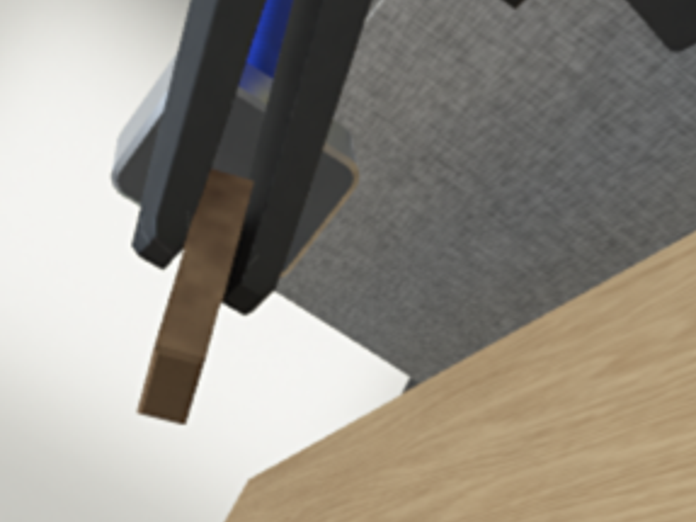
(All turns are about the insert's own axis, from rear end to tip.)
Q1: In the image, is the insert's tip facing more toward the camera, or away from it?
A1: toward
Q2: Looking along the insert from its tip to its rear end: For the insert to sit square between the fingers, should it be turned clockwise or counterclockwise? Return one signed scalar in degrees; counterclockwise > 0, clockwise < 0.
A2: -20
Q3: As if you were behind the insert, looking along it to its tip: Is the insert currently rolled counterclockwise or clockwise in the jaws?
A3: clockwise
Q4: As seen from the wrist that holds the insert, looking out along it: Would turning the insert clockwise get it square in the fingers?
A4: no
